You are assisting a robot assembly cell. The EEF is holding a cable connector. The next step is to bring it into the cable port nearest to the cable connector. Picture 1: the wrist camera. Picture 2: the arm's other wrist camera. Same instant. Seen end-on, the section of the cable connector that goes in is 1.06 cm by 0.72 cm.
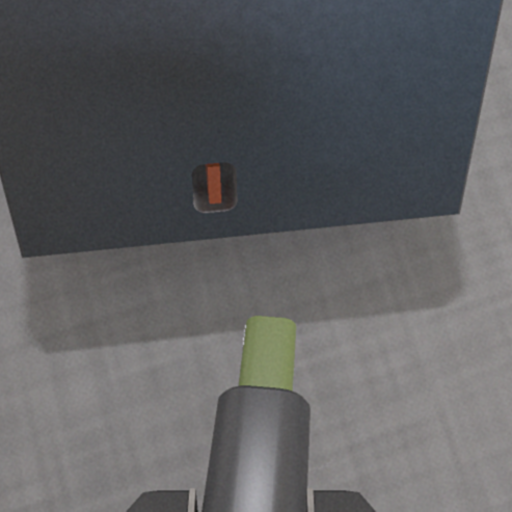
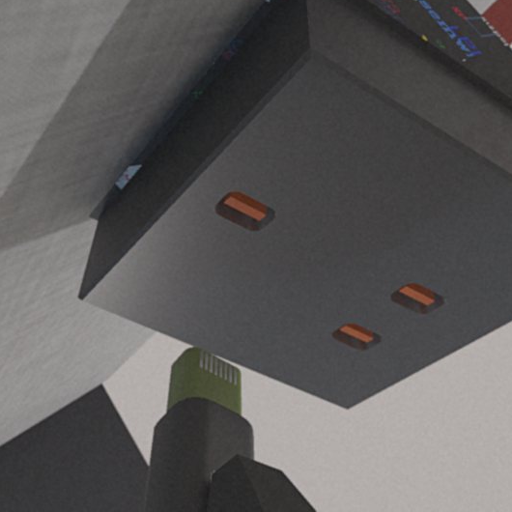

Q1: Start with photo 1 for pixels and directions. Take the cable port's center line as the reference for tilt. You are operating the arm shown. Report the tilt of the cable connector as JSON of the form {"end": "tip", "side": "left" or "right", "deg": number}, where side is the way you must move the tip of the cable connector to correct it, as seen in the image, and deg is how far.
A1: {"end": "tip", "side": "left", "deg": 14}

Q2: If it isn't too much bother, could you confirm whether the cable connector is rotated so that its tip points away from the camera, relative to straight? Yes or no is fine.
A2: No

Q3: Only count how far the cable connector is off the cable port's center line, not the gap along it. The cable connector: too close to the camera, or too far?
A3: Too far

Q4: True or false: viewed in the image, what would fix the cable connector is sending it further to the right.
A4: False
